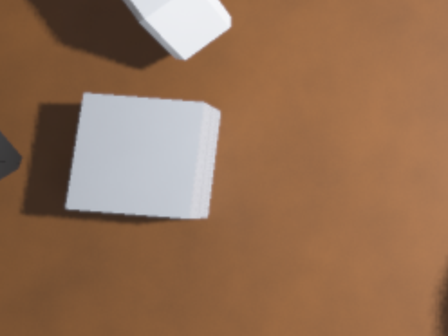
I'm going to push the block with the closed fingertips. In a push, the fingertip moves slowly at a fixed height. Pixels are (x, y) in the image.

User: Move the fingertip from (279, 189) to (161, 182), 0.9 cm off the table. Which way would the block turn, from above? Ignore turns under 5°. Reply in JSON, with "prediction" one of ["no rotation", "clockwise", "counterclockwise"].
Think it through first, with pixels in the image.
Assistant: In the image, it goes mostly left.
The center of mass is at (147, 157). Projected to the push's height, it's at (151, 158).
The push's line passes below the center of mass.
Pushing left, below the center of mass, turns it clockwise.
Answer: {"prediction": "clockwise"}
